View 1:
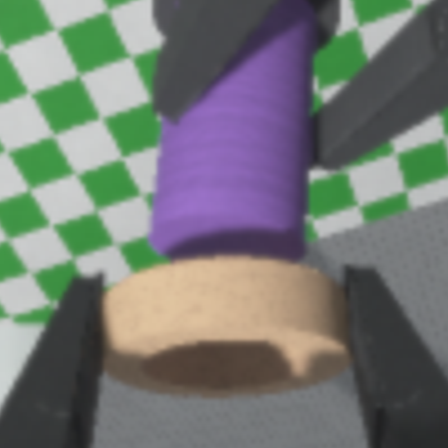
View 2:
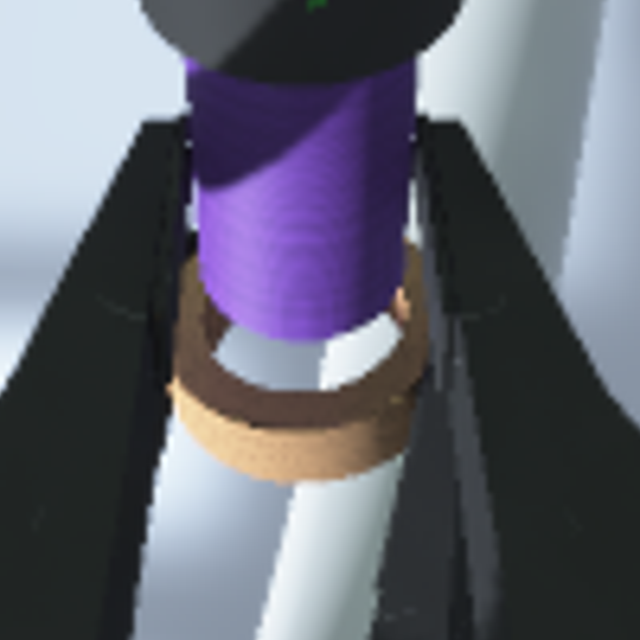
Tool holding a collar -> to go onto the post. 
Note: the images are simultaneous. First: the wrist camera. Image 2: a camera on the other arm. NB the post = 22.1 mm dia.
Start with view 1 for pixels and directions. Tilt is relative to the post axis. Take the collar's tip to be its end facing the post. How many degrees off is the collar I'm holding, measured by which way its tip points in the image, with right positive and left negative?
-6°

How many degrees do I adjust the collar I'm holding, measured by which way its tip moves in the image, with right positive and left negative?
6°
